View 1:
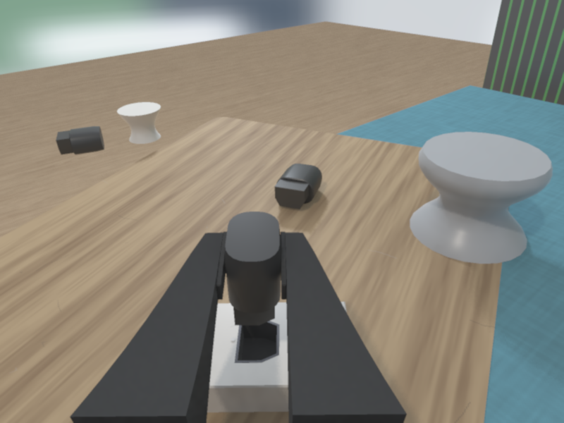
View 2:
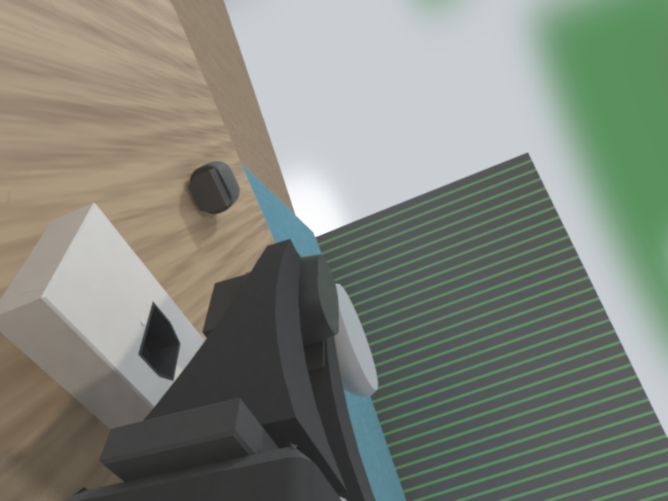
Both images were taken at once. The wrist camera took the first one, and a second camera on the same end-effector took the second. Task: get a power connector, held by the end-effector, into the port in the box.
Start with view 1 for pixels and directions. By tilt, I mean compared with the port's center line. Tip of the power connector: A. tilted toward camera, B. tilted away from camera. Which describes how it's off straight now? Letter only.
B

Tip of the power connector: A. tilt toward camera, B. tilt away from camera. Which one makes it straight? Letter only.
A

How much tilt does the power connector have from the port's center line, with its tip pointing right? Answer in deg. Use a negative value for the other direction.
-1

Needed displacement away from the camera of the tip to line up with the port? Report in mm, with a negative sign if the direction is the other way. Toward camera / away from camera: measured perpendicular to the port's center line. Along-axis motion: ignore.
0
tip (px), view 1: [255, 303]
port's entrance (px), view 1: [258, 339]
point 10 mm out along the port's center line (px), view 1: [257, 322]
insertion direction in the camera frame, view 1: [0.02, 0.85, 0.53]
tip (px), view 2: [219, 322]
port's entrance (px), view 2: [161, 344]
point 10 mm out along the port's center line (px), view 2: [190, 333]
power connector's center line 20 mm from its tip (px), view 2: [279, 306]
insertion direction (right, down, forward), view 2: [-0.92, 0.36, 0.13]
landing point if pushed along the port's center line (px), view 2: [162, 344]
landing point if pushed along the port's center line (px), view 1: [258, 339]

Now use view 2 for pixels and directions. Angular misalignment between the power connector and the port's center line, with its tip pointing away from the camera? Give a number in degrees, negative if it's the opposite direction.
4

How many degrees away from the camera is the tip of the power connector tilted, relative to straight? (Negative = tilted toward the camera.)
4°
